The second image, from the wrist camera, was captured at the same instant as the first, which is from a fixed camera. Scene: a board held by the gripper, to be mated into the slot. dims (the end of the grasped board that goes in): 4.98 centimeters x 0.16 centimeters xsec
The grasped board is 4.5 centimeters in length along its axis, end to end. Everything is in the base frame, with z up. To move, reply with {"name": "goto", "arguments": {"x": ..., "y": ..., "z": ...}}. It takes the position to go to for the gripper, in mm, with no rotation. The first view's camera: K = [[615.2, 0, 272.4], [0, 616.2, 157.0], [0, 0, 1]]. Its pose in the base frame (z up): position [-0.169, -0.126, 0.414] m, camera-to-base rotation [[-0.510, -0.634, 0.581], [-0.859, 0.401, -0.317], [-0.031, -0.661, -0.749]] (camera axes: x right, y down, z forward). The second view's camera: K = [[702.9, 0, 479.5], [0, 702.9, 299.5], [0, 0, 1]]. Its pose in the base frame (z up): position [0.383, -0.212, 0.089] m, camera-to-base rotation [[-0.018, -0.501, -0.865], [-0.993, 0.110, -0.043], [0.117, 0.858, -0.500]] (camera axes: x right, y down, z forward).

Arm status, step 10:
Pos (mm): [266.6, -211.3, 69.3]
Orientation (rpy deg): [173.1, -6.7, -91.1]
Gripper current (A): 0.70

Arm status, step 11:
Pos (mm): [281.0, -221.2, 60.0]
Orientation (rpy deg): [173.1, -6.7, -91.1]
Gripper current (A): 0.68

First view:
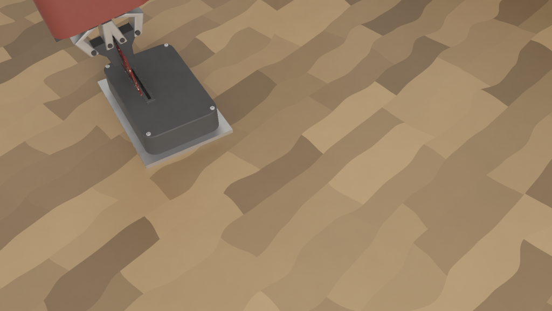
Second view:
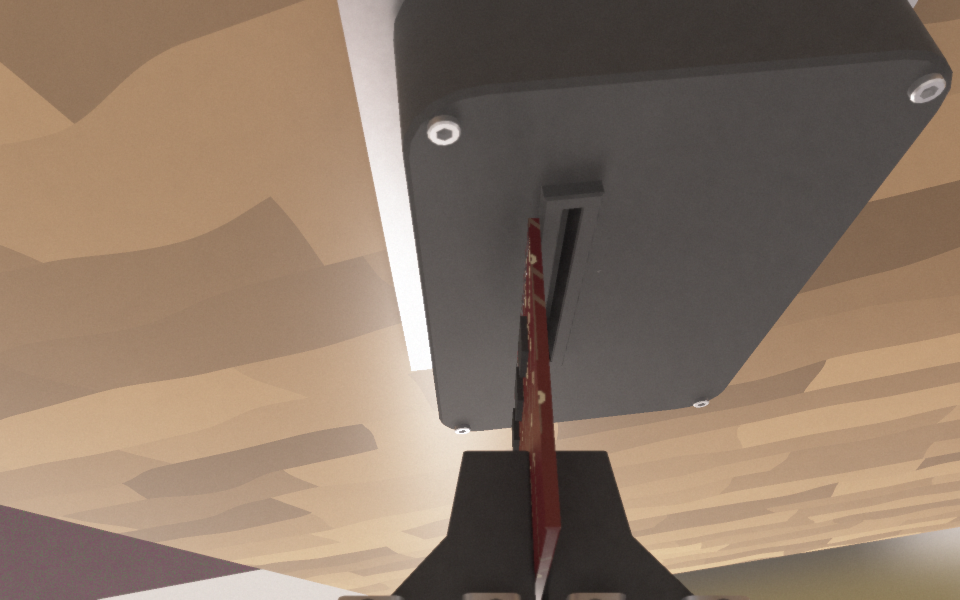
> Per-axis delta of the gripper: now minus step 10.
[14.4, -9.9, -9.3]
